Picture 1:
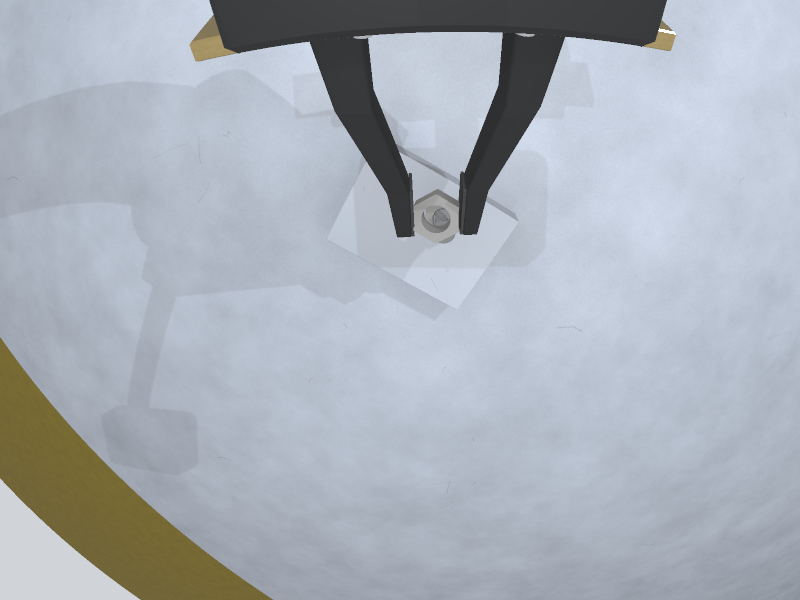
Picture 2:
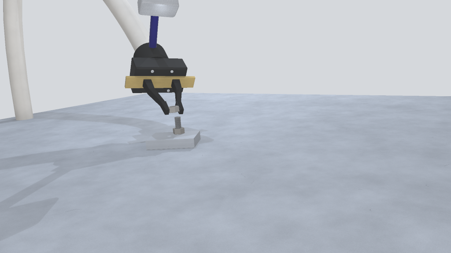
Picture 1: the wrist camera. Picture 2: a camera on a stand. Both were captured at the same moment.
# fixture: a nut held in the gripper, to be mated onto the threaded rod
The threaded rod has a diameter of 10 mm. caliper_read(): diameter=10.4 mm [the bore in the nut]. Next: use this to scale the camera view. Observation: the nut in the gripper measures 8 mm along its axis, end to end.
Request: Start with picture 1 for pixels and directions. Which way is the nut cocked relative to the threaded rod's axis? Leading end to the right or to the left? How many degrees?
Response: 2 deg right
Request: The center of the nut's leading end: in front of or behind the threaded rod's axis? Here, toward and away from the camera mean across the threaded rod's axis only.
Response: In front
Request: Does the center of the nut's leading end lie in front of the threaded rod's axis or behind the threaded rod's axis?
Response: In front
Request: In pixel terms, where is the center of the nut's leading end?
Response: (437, 212)
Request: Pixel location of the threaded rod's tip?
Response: (443, 232)
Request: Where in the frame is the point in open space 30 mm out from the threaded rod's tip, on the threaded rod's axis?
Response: (441, 261)
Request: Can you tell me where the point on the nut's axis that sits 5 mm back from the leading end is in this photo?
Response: (436, 216)
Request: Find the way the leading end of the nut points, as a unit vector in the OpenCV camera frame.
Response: [0.16, -0.46, 0.87]
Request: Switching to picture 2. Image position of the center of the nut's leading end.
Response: (173, 111)
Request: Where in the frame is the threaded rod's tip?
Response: (177, 117)
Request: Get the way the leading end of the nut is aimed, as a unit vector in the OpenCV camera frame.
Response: [0.11, 0.97, 0.21]
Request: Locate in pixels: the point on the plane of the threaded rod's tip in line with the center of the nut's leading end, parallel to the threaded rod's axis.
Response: (174, 116)
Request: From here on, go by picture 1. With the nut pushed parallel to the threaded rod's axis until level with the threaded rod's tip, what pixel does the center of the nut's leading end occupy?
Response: (438, 207)
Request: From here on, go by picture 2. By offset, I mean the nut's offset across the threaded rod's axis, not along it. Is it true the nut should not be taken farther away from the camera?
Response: Yes
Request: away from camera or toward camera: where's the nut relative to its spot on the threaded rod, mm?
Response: away from camera, 9.3 mm
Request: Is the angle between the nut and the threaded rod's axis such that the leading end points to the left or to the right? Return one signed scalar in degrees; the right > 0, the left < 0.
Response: 2
